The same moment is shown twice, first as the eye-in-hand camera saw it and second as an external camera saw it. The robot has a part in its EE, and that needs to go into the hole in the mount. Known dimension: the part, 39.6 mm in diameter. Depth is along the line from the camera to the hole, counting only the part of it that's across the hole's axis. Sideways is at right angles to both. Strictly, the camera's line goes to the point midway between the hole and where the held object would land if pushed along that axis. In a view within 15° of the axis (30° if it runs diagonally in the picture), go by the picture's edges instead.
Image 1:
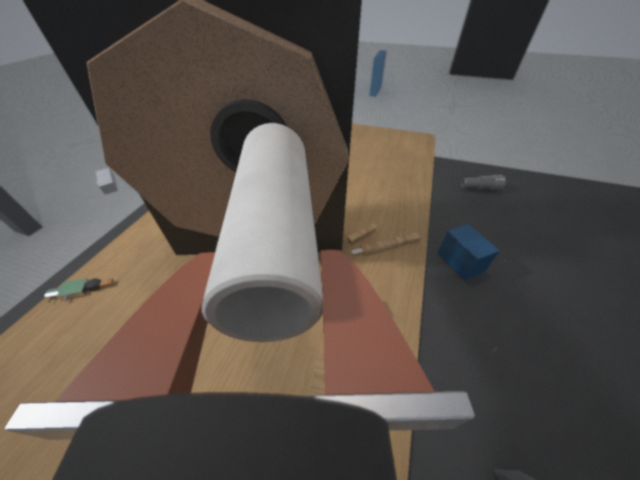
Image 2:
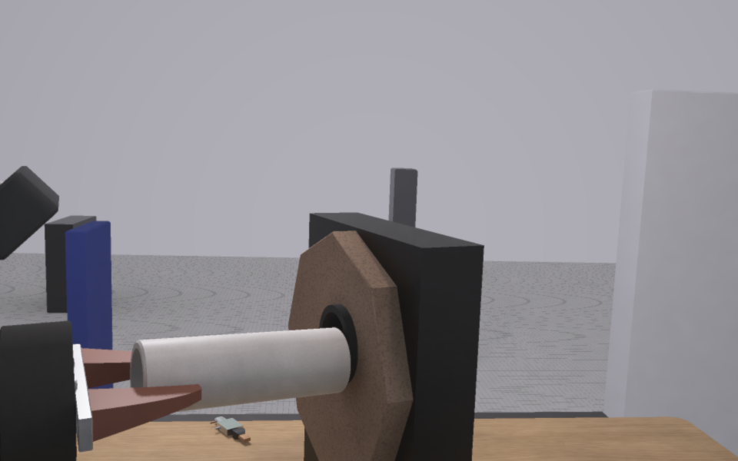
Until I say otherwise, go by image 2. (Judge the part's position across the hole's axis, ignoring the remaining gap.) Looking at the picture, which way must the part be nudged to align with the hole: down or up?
Up
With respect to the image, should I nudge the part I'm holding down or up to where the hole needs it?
up
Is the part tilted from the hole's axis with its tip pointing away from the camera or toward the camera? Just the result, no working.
Away
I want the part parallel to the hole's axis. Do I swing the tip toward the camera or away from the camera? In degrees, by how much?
Toward, 5°
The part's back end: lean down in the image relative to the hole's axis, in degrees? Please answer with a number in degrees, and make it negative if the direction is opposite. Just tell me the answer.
-1
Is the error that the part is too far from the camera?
No
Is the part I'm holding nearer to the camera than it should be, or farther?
It's nearer than it should be.
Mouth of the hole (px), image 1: (251, 144)
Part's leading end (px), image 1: (274, 154)
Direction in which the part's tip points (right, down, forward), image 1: [-0.09, -0.68, 0.73]
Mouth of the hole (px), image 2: (333, 344)
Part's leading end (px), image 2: (335, 360)
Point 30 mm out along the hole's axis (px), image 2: (288, 349)
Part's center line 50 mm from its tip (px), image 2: (258, 366)
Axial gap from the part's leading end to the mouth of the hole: 4.6 mm
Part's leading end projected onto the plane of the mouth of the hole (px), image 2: (342, 359)
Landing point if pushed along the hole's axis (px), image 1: (275, 151)
